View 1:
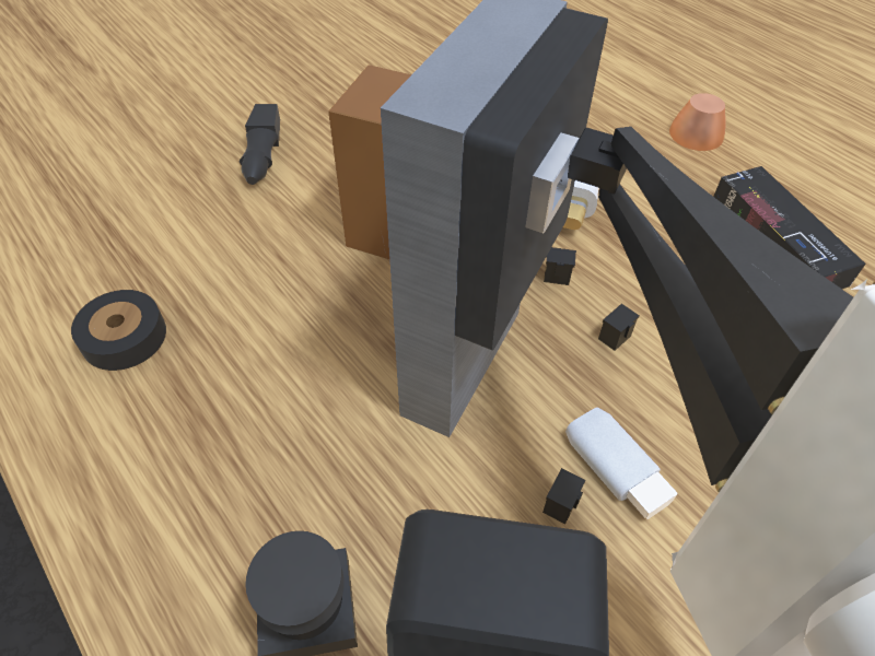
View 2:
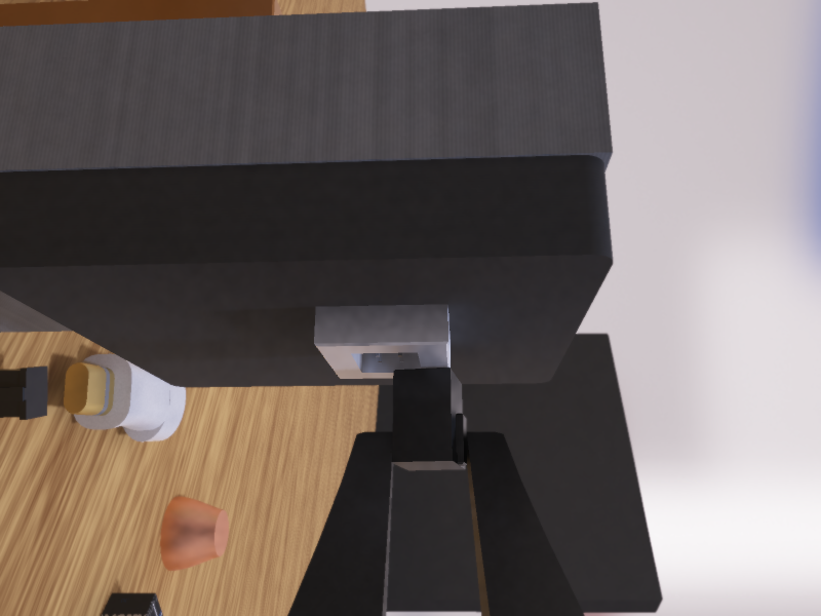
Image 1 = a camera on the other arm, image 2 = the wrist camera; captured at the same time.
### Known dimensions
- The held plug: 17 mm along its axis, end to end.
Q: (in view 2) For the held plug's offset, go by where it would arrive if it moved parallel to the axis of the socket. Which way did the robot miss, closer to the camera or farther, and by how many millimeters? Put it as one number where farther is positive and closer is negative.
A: +10.0 mm
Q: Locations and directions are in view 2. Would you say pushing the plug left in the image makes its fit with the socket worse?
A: No
